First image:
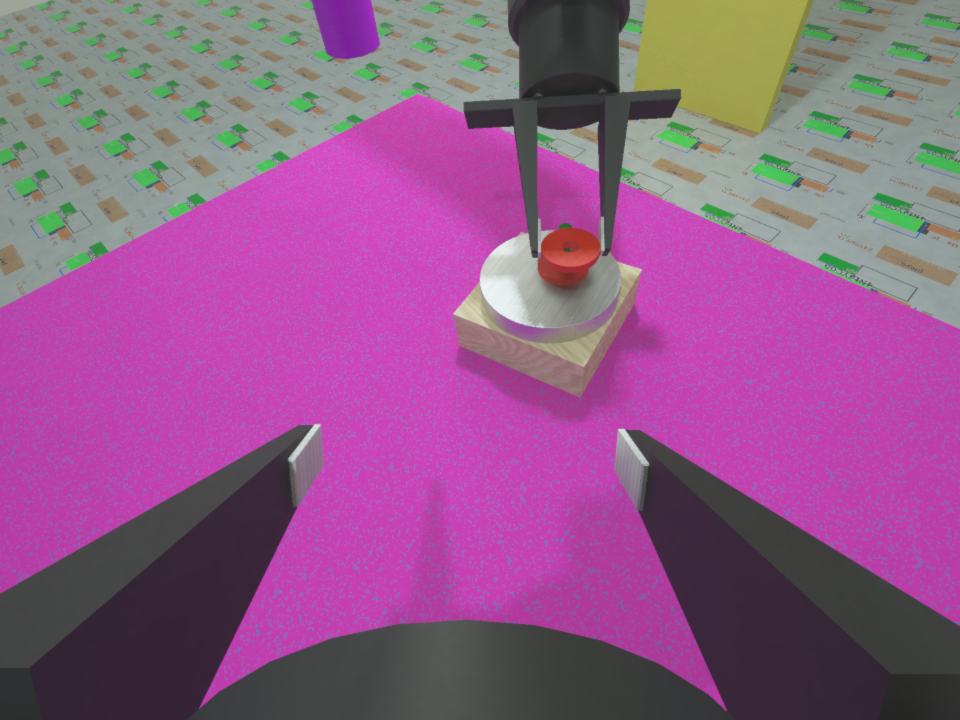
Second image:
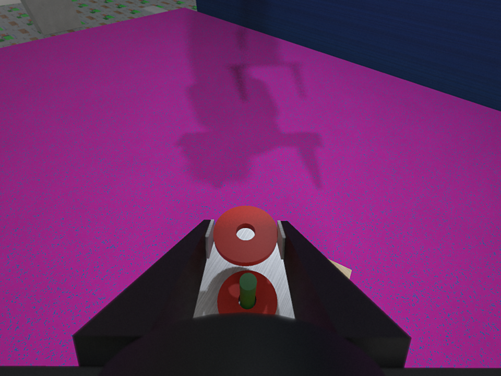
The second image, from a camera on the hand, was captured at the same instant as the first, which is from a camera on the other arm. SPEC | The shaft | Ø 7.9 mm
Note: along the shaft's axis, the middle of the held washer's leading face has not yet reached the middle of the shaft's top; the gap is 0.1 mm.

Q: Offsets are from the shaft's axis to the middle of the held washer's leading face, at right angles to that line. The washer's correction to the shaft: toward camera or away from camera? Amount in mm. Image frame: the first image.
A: Away from camera, 22.7 mm.
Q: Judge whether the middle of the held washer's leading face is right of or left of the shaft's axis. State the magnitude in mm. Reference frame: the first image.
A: Right, 3.5 mm
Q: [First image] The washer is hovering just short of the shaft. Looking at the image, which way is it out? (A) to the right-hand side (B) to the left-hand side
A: A
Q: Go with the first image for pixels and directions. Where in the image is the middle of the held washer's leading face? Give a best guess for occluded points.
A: (569, 253)
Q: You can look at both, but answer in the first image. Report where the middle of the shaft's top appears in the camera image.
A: (565, 227)
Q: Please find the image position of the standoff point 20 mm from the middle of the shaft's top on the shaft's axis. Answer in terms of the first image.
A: (567, 197)
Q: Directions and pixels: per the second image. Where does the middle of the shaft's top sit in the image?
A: (248, 281)
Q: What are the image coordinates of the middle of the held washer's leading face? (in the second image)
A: (245, 236)
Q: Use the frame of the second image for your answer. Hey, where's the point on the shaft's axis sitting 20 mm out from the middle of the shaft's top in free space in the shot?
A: (249, 262)
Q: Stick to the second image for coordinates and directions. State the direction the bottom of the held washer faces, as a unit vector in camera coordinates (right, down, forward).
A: [-0.02, 0.65, 0.76]
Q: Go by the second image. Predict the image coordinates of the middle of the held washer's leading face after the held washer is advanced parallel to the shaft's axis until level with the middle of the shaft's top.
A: (245, 236)
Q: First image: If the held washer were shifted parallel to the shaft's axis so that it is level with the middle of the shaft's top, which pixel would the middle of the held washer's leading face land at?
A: (569, 253)
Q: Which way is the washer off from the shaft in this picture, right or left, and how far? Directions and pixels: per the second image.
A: Left, 1.9 mm
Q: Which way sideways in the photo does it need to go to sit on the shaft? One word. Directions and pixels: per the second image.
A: right
